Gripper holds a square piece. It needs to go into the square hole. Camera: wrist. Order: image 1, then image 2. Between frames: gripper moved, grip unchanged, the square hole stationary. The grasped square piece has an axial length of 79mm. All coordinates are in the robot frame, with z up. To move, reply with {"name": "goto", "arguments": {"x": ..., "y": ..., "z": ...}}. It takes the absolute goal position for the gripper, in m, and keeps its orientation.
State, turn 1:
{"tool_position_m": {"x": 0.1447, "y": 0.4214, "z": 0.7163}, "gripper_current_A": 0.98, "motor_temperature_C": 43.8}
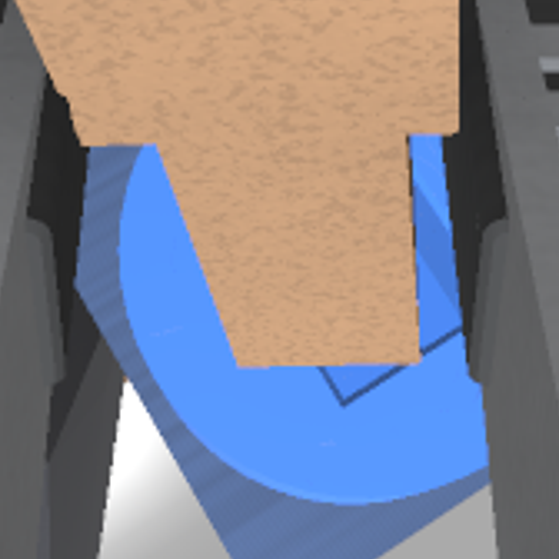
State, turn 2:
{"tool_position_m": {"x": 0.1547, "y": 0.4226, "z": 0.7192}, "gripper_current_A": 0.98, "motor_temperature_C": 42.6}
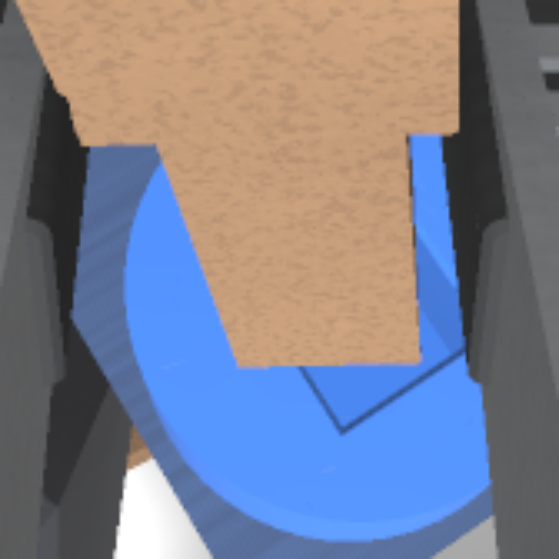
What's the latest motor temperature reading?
42.6 C

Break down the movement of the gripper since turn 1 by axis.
{"x": 0.0100, "y": 0.0012, "z": 0.0029}
